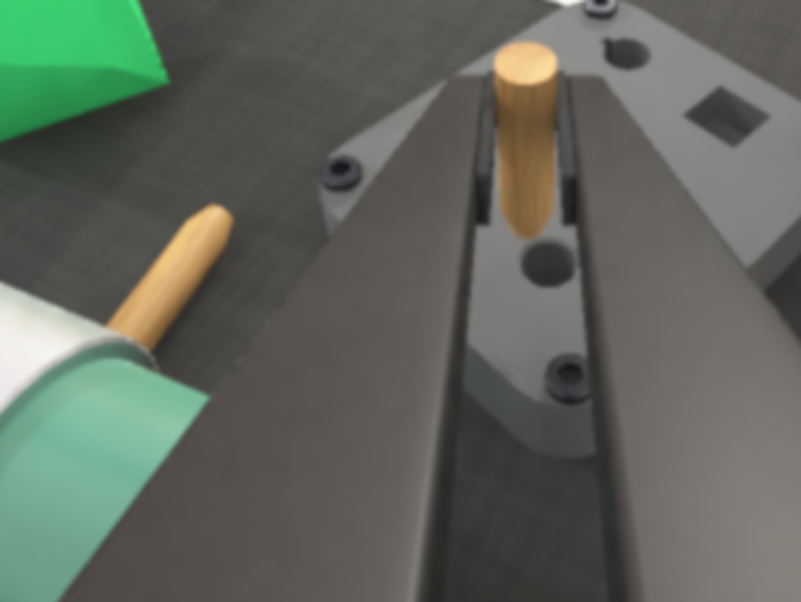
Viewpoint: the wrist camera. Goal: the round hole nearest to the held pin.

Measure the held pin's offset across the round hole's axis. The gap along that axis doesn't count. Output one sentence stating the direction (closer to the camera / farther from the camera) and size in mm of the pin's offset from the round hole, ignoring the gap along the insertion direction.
The pin is 0.9 mm closer to the camera.

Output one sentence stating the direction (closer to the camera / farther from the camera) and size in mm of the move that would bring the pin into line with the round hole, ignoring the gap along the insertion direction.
Move it 0.9 mm farther from the camera.

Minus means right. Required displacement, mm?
-3.1 mm
